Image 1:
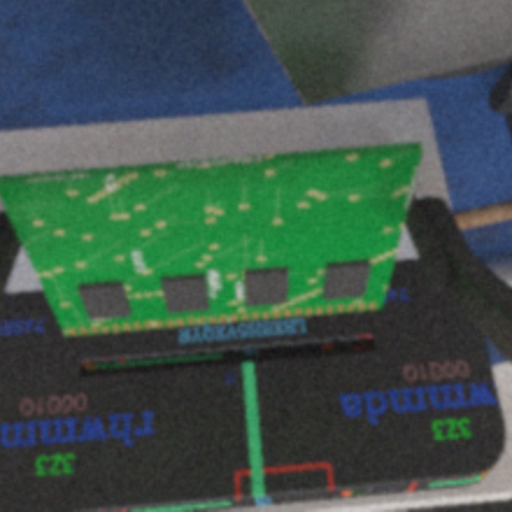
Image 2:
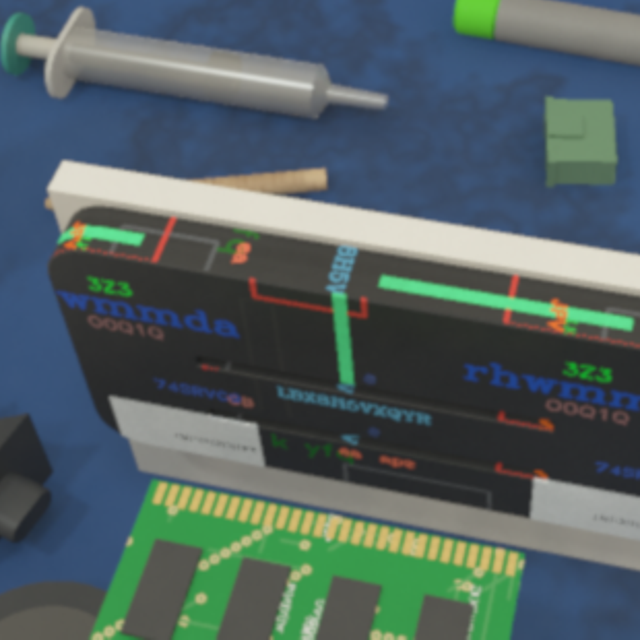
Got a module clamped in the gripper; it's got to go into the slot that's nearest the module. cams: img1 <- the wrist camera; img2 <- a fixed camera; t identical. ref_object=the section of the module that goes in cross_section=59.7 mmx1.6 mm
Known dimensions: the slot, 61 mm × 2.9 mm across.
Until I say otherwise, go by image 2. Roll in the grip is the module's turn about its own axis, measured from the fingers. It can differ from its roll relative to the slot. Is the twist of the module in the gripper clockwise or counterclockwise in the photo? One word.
counterclockwise
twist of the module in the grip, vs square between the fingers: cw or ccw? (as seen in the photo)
ccw
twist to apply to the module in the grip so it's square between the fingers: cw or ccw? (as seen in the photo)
cw
